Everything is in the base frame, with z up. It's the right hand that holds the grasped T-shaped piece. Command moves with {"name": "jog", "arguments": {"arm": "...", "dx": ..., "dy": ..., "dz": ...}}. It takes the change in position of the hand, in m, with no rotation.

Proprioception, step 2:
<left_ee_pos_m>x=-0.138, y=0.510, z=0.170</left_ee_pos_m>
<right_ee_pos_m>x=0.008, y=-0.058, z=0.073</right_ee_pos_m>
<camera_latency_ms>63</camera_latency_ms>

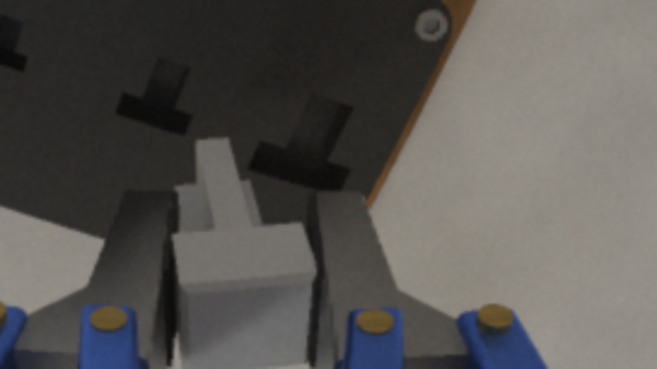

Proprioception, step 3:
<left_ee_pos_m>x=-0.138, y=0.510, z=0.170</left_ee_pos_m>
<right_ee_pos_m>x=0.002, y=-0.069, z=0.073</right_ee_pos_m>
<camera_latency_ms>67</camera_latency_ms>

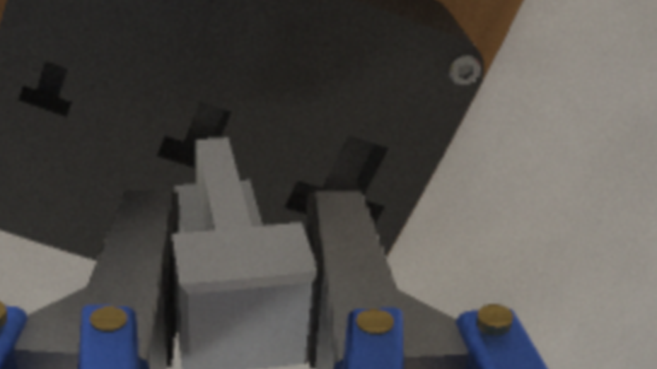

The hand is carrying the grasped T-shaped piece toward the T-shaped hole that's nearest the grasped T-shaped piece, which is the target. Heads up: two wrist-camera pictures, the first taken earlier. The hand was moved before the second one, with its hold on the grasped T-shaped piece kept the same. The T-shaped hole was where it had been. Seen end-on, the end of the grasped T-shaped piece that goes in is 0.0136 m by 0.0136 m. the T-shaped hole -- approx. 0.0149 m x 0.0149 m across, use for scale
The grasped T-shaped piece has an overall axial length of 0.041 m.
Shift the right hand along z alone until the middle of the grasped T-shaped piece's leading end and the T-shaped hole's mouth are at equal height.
{"name": "jog", "arguments": {"arm": "right", "dx": 0.000, "dy": 0.000, "dz": -0.019}}

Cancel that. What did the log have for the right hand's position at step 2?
x=0.008, y=-0.058, z=0.073

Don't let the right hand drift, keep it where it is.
{"name": "jog", "arguments": {"arm": "right", "dx": 0.000, "dy": 0.000, "dz": 0.000}}
